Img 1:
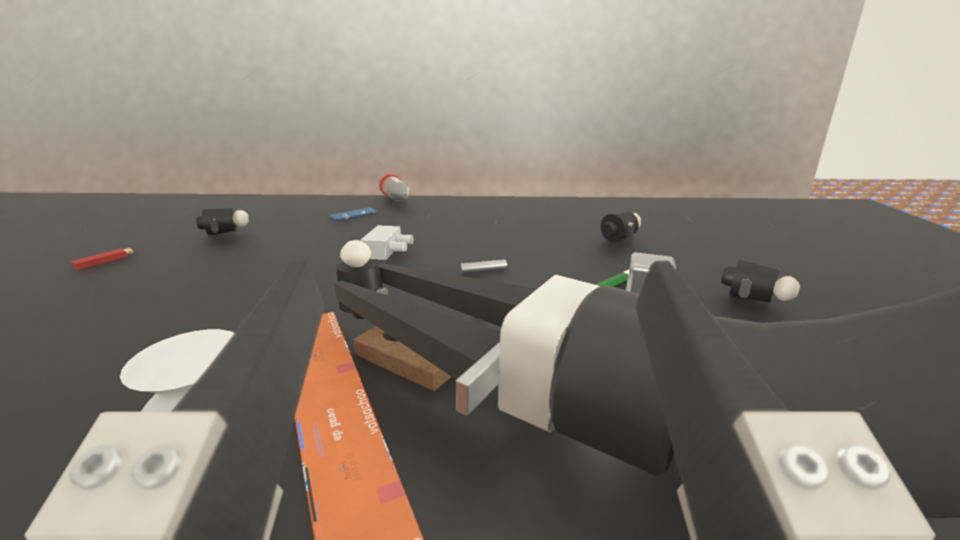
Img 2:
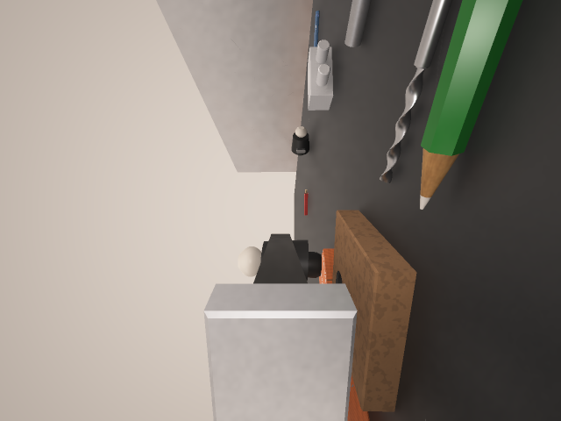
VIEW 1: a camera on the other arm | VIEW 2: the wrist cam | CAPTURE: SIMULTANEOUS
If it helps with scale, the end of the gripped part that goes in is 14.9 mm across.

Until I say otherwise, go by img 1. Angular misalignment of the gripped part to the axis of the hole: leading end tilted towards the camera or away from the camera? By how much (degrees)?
Towards, 3°
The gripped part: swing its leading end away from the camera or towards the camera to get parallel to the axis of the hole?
Away
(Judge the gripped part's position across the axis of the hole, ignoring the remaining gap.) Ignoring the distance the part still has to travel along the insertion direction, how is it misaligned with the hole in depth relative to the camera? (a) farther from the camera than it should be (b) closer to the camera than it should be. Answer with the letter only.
a
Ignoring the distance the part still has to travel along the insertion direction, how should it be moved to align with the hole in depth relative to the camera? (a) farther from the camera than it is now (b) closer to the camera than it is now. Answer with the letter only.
b
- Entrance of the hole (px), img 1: (397, 333)
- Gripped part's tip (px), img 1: (364, 314)
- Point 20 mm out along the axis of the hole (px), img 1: (394, 304)
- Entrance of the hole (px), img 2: (339, 289)
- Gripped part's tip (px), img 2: (320, 265)
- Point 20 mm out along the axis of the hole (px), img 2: (297, 289)
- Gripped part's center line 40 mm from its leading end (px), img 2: (252, 261)
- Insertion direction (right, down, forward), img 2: [1.00, 0.00, -0.02]
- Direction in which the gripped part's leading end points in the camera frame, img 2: [1.00, 0.04, -0.06]
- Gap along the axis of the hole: 6 mm
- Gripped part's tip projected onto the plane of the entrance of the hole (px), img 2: (330, 265)
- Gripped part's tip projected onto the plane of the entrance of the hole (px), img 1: (365, 322)
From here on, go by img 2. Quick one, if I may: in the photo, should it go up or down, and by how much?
Down, 12 mm
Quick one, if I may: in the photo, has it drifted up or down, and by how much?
Up, 12 mm
